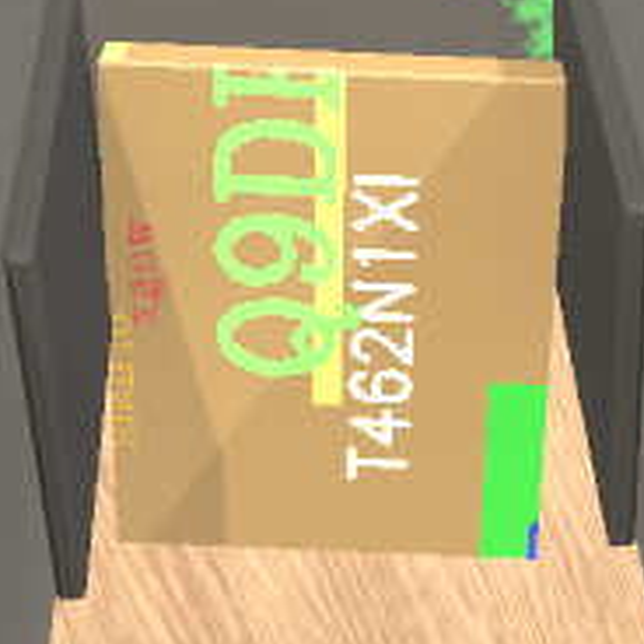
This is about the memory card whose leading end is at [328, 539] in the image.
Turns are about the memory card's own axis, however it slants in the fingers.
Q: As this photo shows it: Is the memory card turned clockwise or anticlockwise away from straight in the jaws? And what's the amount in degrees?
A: 7° clockwise
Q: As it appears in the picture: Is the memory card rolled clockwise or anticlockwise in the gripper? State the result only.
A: clockwise
